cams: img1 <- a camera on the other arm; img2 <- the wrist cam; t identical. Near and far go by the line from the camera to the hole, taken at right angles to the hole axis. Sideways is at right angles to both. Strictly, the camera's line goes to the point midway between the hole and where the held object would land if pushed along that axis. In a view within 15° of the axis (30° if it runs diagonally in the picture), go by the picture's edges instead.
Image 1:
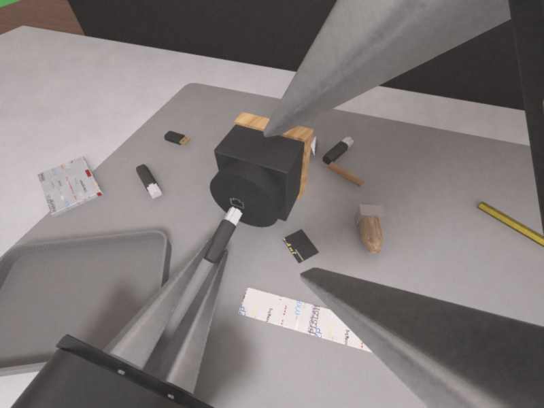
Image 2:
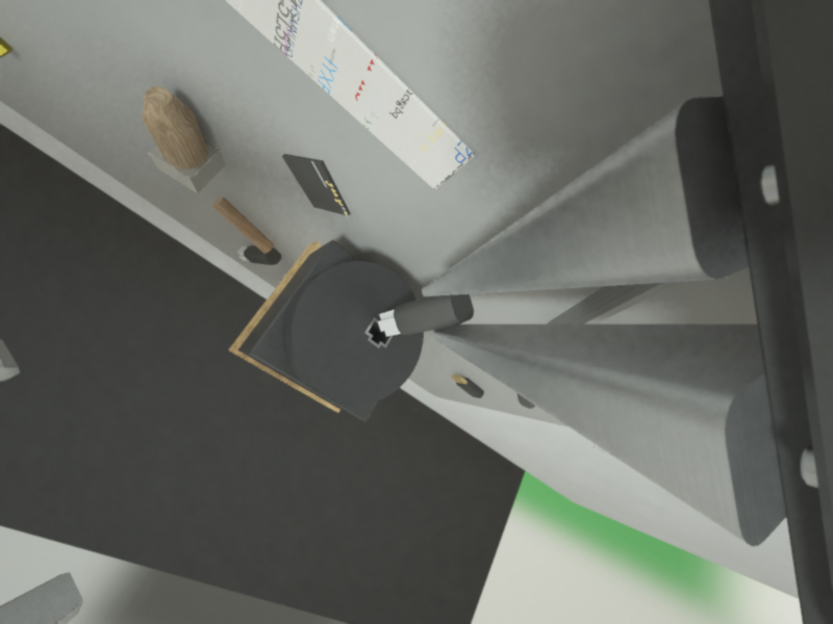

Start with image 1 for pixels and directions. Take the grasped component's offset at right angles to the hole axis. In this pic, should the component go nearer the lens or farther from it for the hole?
Nearer

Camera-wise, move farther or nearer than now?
Nearer

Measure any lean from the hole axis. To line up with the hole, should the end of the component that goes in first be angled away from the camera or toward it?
away

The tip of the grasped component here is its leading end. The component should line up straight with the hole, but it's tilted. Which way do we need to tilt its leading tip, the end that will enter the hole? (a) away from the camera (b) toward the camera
a

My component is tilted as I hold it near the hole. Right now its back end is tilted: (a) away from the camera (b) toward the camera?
a

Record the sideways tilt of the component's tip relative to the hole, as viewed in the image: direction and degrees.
Left, 3.2°

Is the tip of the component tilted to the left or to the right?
The tip is tilted to the left.

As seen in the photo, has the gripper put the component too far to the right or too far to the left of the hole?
It has put it too far to the right.

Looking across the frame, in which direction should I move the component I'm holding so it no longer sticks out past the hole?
To the left.

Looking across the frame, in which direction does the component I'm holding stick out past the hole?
To the right.

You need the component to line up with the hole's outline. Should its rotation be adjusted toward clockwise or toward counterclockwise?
It should be adjusted toward counterclockwise.

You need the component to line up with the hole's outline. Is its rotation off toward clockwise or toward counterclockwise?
It's off toward clockwise.

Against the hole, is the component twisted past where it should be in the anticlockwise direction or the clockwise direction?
clockwise
